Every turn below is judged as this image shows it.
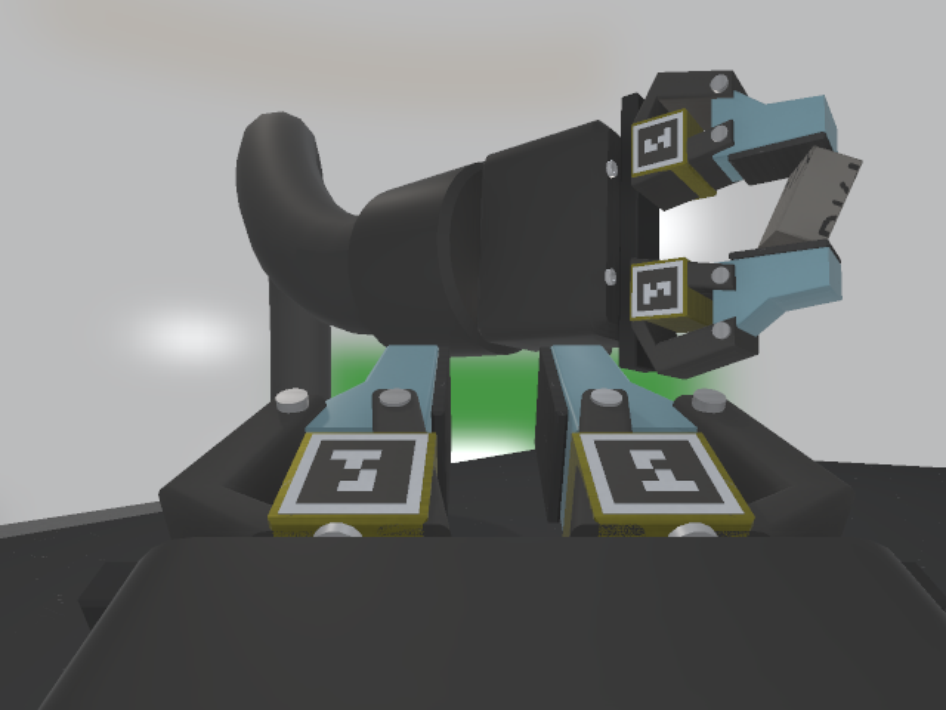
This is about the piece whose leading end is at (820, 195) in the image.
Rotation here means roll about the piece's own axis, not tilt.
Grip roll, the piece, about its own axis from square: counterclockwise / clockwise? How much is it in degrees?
23 deg clockwise
